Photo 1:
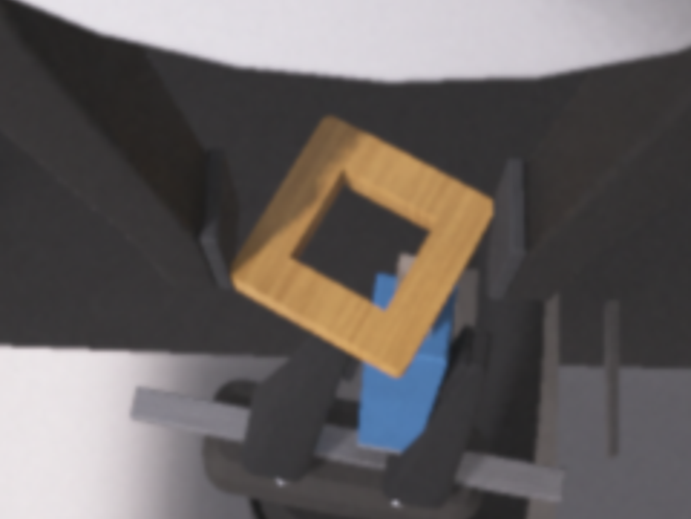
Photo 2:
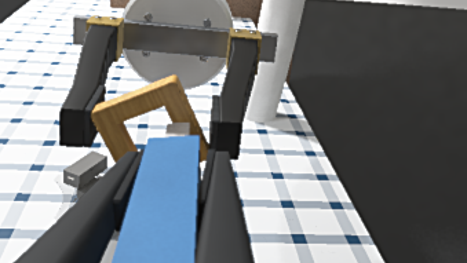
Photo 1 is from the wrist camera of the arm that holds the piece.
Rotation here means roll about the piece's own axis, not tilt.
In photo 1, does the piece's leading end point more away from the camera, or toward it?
away
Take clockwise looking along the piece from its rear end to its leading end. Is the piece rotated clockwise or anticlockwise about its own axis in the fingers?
clockwise
